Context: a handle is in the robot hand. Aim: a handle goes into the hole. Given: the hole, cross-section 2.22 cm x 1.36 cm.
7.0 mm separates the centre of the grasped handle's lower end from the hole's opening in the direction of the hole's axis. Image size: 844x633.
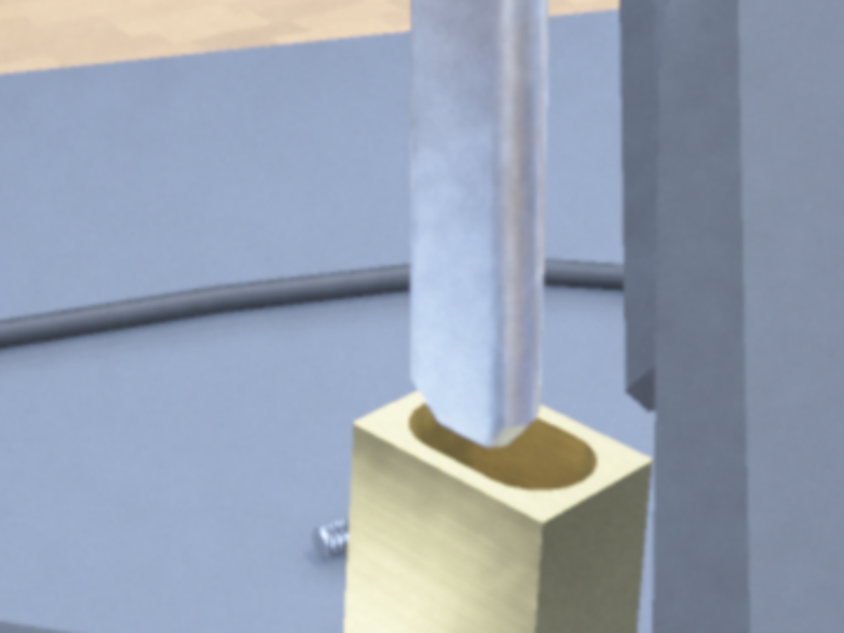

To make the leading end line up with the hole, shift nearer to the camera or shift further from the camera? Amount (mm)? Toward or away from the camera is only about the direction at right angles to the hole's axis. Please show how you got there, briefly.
Leading end at [474, 426], hole at [501, 440]
Gap along the axis ≈ 7.0 mm
Pushed straight in, it lands at [471, 486]
Its miss has a component of 47.7 px nearer to the camera
Scale that way ≈ 4.99 px/mm
Offset = 47.7 / 4.99 = 9.6 mm
So: Further, 9.6 mm
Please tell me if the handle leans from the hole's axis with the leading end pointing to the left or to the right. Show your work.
Leading end at [474, 426]
30 mm back along its center line: [477, 161]
If it were straight, that would be at [491, 153]
The difference has a component of 13.4 px to the left
At about 10.36 px/mm, that's 13.4 / 10.36 = 1.3 mm
Its rear end leans asin(1.3 / 30) = 2° that way, so its leading end points to the right
So: Right
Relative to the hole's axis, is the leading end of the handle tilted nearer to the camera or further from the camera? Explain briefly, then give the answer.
If it were straight, the handle would be seen about 60° from end-on
It's seen about 57° from end-on
Its rear end leans 60 - 57 = 3° nearer to the camera, so its leading end points further from the camera
So: Further
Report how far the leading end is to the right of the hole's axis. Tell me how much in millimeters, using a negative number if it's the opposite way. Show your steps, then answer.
Leading end at [474, 426], hole at [501, 440]
Gap along the axis ≈ 7.0 mm
Pushed straight in, it lands at [471, 486]
Its miss has a component of 27.6 px to the left
Scale that way ≈ 9.65 px/mm
Offset = 27.6 / 9.65 = 2.9 mm
So: -2.9
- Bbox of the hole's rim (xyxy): [408, 394, 598, 490]
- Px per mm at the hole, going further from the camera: 4.8
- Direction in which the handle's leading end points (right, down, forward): [0.01, 0.92, 0.39]
